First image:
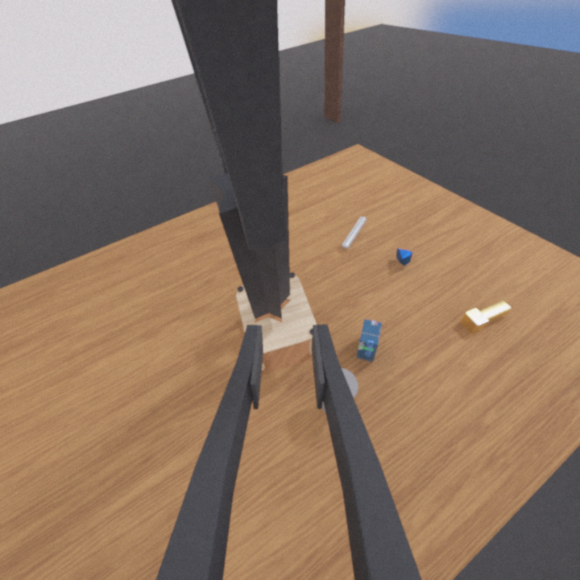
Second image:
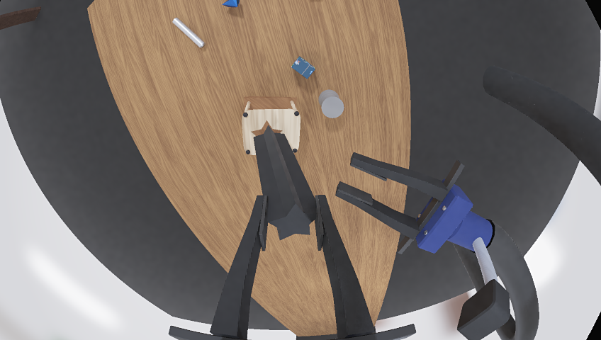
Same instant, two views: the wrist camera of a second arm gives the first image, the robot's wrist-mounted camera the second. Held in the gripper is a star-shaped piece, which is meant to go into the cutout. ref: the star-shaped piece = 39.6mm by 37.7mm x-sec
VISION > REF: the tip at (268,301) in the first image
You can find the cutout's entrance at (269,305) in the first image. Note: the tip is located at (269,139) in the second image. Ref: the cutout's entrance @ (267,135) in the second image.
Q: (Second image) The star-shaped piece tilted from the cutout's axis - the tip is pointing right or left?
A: left
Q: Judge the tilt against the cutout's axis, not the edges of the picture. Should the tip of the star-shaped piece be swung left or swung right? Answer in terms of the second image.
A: It should be swung right.
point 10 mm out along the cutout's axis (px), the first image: (268,300)
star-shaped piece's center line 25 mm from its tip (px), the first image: (266,290)
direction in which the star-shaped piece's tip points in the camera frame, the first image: [0.01, 0.43, 0.90]
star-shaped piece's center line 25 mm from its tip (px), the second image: (271,148)
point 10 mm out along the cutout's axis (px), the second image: (267,139)
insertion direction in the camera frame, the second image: [-0.12, -0.56, 0.82]
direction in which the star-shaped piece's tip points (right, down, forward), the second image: [-0.22, -0.55, 0.81]
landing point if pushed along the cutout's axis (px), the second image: (269,135)
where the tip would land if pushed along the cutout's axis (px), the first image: (270,308)
